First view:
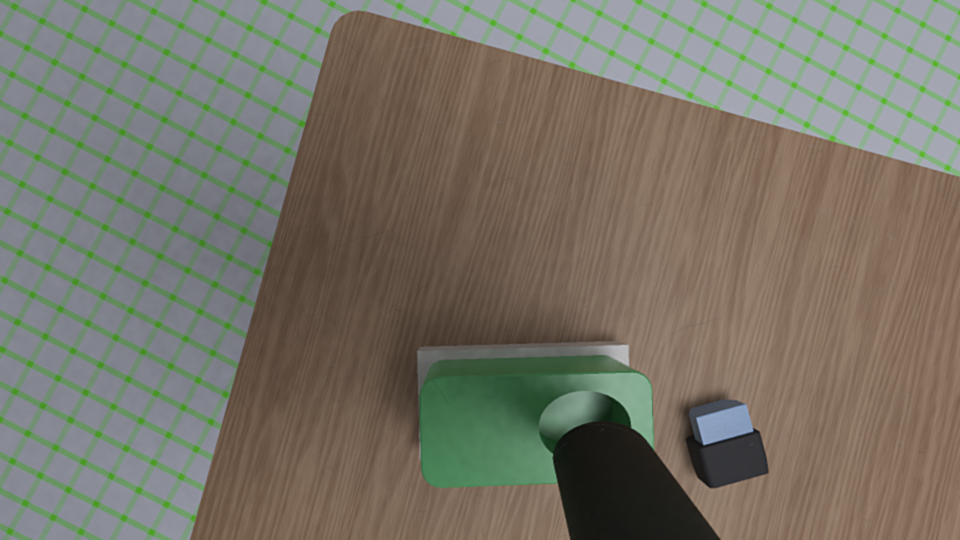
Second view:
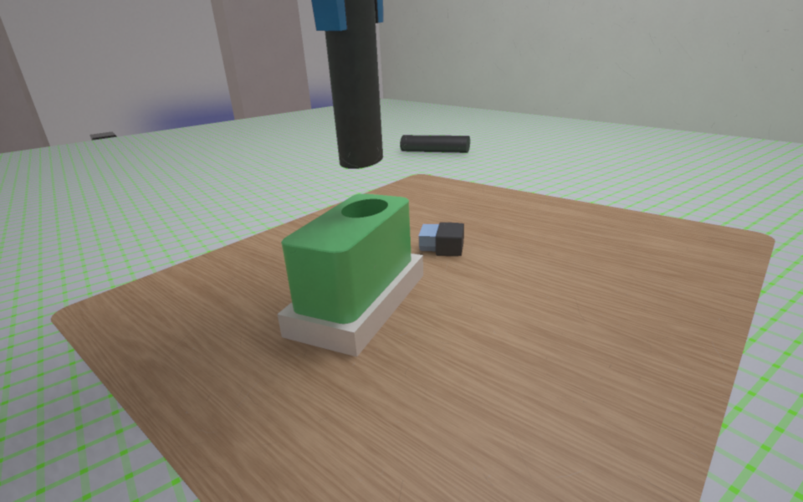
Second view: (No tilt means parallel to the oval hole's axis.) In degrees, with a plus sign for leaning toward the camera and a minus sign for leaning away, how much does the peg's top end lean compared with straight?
+5°
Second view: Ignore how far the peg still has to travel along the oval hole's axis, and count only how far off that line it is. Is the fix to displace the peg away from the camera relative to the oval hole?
Yes
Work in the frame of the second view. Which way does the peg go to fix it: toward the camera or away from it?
Away from the camera, 1.7 mm.
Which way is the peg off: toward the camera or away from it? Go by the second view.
Toward the camera, 1.7 mm.
